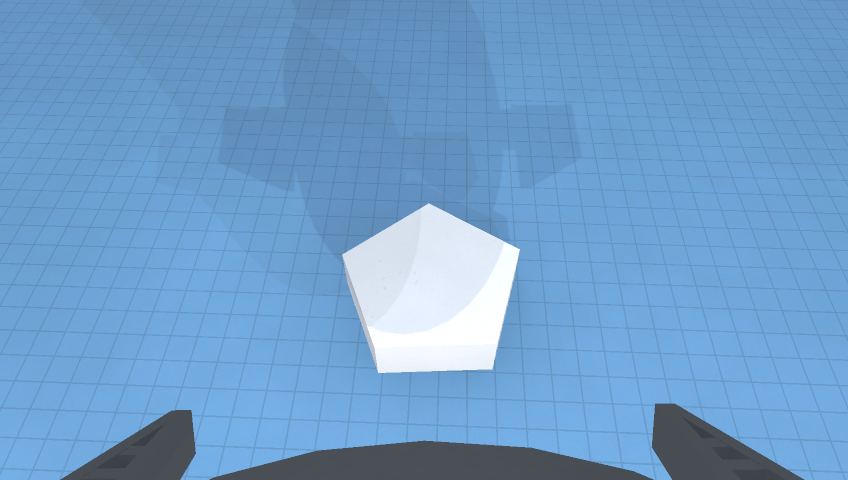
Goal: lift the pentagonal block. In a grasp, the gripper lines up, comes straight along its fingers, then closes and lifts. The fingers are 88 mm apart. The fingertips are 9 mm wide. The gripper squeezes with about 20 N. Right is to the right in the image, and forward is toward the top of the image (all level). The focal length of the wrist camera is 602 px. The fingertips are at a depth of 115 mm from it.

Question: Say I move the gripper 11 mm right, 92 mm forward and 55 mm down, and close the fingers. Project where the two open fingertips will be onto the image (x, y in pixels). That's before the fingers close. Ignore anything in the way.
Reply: (332, 235) and (578, 231)

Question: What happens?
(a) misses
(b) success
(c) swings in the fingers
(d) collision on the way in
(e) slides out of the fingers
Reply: a
